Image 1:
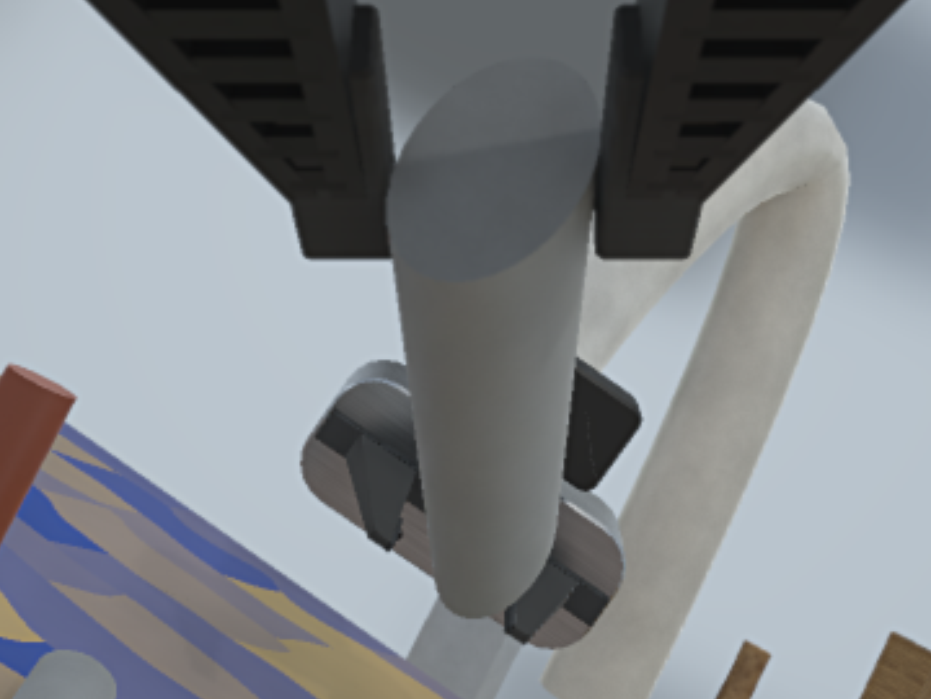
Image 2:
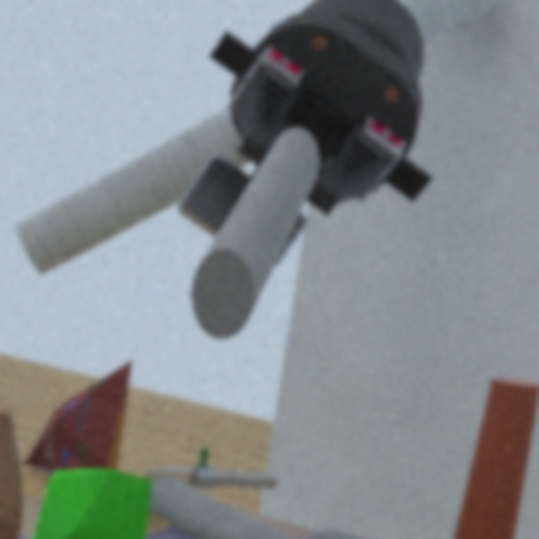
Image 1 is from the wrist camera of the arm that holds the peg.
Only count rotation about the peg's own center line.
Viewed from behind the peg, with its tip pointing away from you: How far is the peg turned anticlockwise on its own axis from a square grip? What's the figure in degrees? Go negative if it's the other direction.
-30

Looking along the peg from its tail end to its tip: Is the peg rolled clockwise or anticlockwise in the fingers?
Clockwise

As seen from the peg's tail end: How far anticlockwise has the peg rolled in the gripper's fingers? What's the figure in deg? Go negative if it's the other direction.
-30

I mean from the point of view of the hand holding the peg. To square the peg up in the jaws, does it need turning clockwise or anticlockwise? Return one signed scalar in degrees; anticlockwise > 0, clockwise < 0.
30
